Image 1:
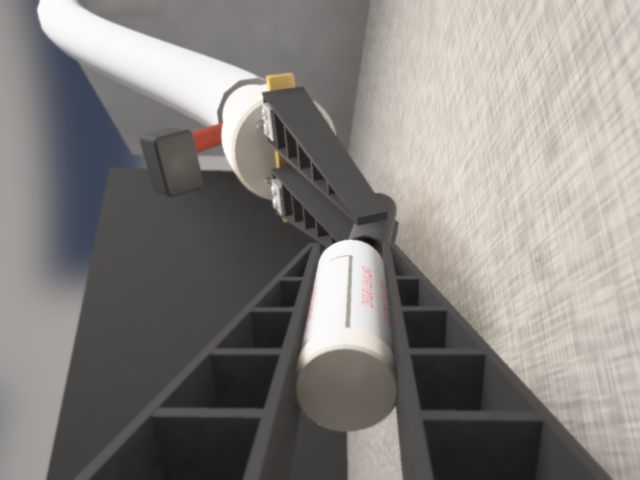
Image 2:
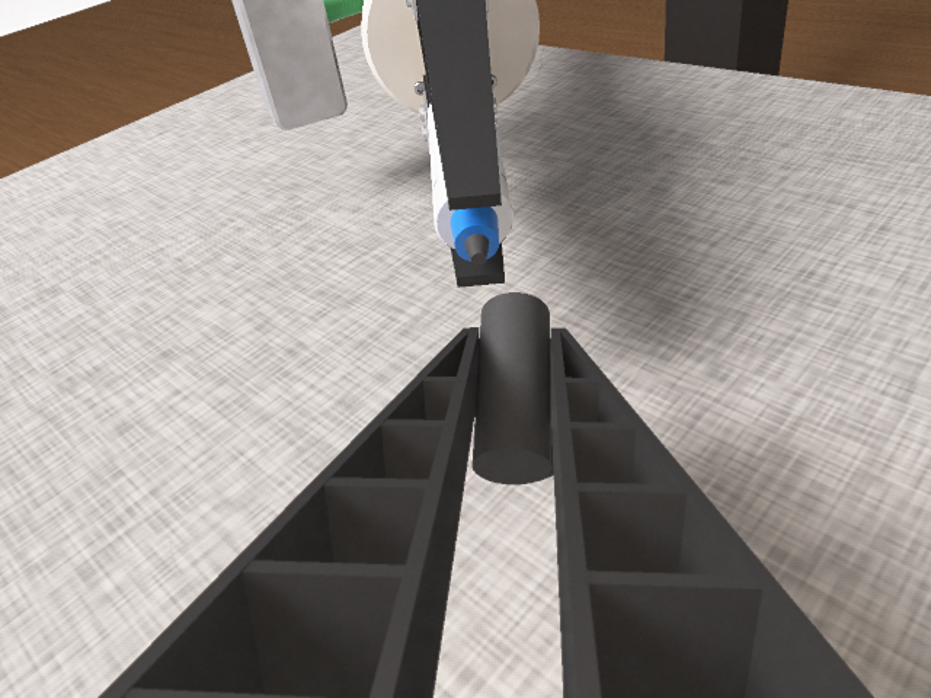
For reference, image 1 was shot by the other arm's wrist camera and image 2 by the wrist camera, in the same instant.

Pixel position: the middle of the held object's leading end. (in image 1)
[365, 253]
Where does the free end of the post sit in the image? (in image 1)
[351, 251]
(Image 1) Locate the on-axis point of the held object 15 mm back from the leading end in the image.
[371, 234]
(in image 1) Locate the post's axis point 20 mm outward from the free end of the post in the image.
[352, 231]
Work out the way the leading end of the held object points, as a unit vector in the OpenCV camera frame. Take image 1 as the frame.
[-0.22, 0.48, -0.85]
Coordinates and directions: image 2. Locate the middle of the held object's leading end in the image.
[515, 313]
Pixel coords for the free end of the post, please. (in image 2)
[478, 259]
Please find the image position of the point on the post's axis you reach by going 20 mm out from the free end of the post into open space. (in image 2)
[486, 317]
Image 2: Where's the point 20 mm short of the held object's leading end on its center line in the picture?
[513, 390]
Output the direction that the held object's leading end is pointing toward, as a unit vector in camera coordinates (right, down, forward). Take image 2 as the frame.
[0.05, -0.81, 0.58]
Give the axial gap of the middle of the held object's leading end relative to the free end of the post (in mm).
14.7
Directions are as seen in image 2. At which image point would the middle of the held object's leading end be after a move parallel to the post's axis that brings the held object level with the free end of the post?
[508, 272]
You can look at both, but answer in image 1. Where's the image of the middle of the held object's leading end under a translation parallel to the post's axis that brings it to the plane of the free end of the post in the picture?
[366, 270]
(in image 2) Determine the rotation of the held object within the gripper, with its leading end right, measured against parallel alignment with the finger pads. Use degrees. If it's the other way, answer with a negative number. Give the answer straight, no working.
0.0
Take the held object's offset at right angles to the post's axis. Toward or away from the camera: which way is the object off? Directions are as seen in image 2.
Away from the camera
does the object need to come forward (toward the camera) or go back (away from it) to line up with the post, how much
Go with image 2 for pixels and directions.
forward, 5.1 mm
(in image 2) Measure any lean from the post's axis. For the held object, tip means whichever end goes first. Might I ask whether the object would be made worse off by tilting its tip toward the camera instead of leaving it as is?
Yes
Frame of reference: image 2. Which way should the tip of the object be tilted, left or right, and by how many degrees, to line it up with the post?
Left, 8.3 degrees
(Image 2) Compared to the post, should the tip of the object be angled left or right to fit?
Left.
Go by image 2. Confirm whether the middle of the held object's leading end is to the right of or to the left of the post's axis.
right
